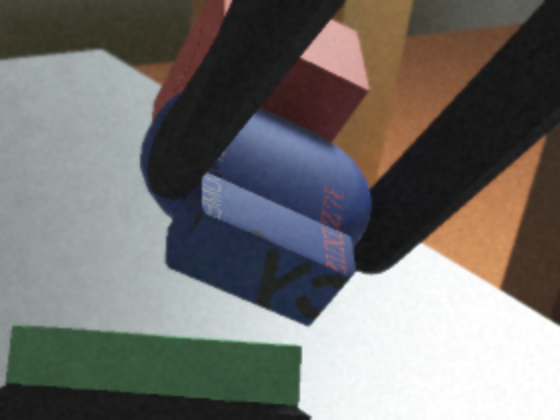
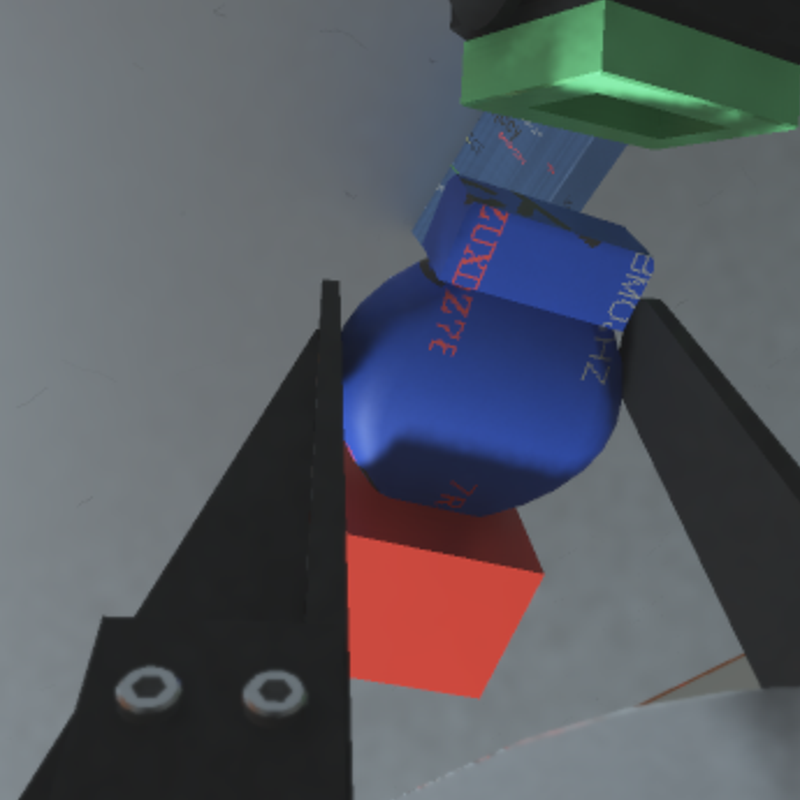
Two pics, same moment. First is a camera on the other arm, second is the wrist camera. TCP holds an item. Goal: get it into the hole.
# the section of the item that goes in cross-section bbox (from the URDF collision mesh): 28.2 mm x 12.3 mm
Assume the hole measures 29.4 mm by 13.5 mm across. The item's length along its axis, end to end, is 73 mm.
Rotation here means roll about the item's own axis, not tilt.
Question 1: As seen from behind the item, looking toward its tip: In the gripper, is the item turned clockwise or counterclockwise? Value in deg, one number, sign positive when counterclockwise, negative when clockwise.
-6

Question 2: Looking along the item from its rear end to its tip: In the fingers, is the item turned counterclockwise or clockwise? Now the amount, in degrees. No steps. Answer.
Clockwise, 6°

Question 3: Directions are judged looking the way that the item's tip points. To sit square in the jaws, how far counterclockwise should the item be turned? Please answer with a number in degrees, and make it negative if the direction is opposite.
6

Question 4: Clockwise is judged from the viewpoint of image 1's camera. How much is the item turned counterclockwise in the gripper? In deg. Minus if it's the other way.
6
